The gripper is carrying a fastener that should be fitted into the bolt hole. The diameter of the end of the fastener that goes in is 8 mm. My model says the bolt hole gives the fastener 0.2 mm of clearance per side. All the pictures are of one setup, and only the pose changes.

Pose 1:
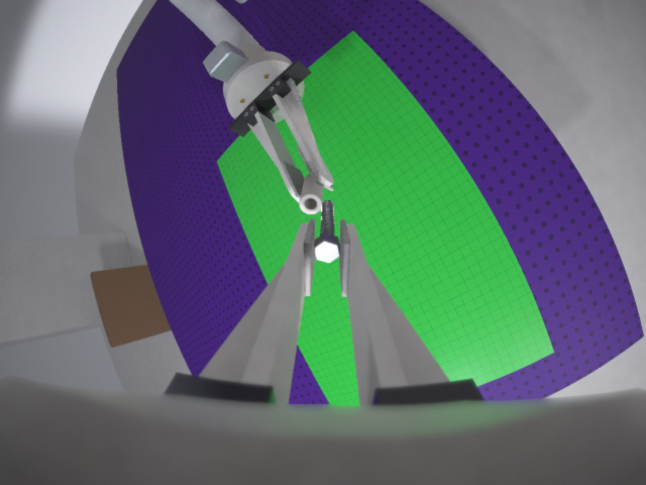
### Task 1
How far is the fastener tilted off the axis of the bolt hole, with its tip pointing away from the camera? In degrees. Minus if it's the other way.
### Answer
0.8

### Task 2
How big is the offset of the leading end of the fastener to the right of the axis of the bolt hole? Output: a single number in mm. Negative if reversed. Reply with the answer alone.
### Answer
11.2

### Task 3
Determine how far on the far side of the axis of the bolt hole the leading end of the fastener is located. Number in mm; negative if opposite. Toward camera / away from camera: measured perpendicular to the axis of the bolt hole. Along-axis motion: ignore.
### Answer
-2.7

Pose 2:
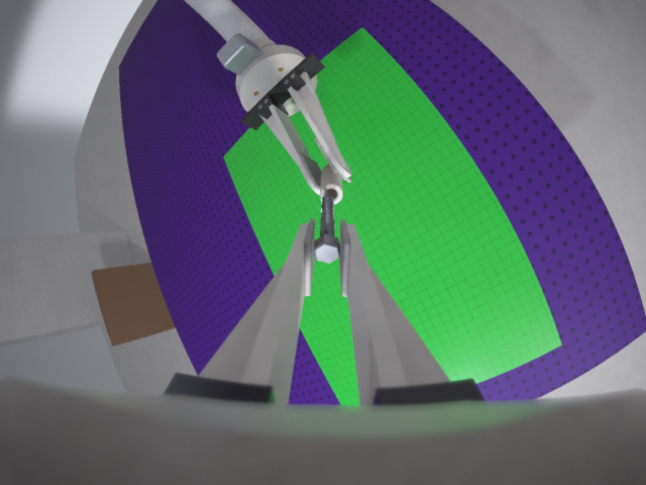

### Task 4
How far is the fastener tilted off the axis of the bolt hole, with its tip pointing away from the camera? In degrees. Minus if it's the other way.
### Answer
-4.4

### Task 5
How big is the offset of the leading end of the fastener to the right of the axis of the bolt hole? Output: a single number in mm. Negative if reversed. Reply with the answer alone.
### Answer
-2.2

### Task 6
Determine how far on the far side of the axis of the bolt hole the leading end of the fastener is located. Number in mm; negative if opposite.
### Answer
-0.2

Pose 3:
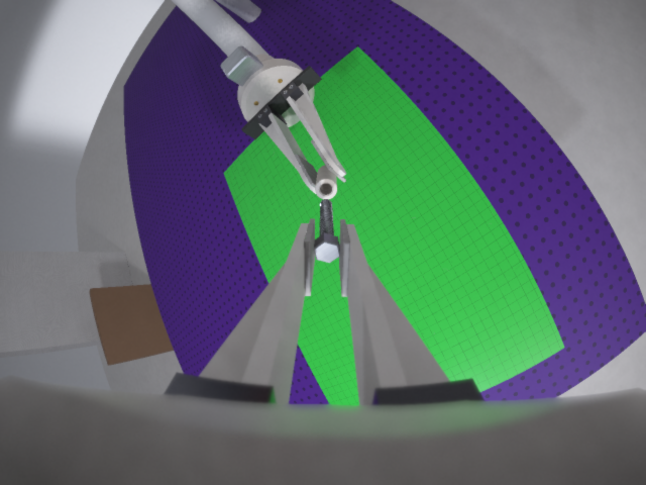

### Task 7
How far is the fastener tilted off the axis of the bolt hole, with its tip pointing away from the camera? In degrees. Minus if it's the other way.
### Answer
-5.8

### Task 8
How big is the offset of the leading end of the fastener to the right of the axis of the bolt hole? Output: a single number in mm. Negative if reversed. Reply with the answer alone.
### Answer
0.3

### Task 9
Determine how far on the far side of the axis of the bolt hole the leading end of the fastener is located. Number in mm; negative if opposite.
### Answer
4.6

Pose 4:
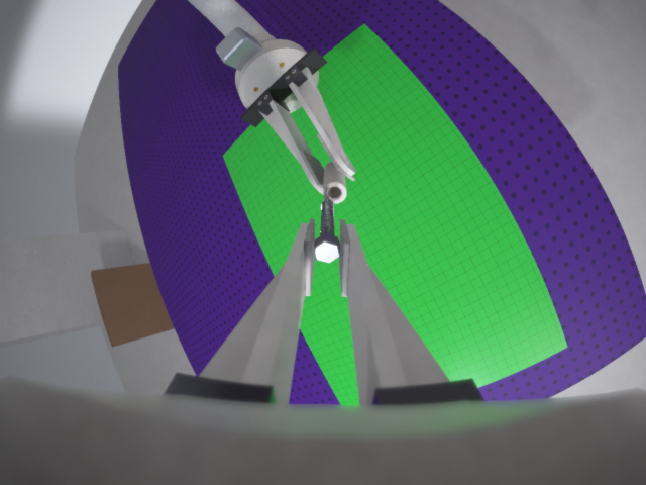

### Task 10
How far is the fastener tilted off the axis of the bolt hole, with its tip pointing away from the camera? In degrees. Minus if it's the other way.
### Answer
0.0

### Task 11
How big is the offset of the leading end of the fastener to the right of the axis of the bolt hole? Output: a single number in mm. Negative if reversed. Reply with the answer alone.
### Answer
-4.3

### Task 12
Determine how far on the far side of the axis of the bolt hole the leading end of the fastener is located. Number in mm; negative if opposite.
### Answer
7.6

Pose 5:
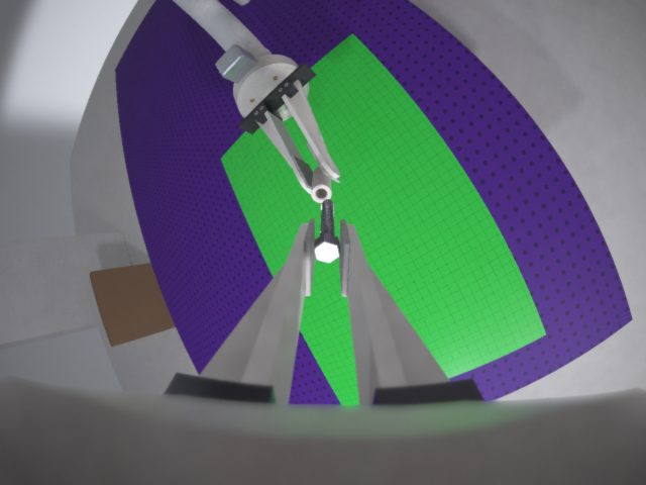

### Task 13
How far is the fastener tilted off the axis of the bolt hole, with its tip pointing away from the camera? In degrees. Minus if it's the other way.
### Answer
0.1

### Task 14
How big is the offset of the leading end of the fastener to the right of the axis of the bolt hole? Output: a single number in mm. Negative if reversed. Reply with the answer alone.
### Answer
4.6

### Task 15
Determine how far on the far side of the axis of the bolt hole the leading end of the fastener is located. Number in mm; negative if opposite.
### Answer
-6.3

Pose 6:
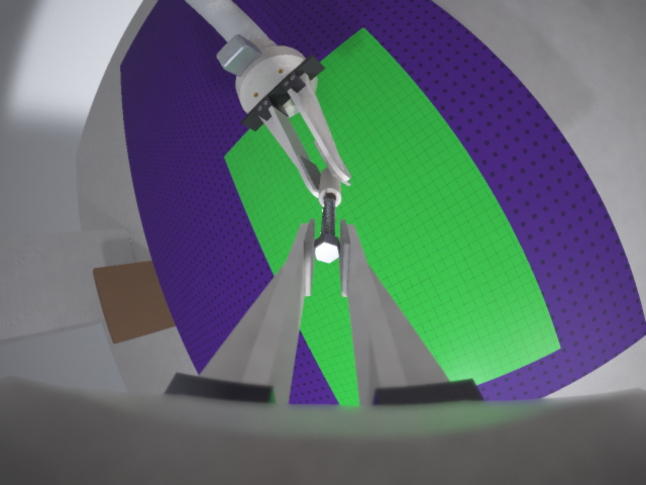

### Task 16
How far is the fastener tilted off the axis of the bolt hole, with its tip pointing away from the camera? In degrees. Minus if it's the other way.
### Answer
-0.7

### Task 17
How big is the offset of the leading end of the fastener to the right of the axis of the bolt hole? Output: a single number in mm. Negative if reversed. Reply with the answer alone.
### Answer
-0.1

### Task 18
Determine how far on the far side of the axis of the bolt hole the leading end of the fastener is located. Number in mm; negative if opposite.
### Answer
-0.1

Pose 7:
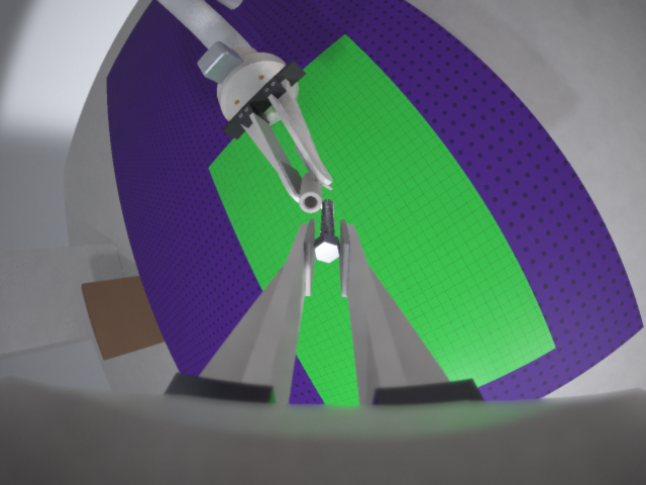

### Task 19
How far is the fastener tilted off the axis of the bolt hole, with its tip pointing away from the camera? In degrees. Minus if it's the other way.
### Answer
-2.0

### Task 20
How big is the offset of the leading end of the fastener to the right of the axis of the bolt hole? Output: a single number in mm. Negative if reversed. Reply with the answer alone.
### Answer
11.0

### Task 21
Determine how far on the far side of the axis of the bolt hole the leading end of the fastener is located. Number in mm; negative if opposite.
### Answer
0.6

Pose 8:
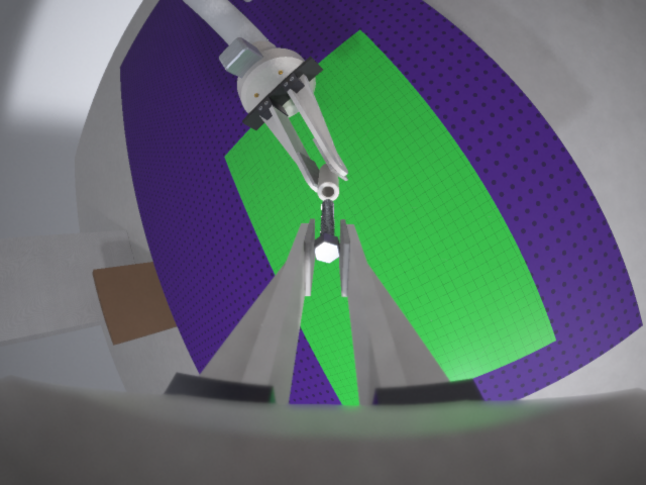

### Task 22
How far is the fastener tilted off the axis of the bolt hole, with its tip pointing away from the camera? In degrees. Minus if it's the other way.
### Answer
0.0

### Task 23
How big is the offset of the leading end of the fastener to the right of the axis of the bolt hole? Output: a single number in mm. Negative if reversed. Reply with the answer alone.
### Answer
0.0

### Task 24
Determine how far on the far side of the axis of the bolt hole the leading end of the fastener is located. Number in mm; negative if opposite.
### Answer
0.0
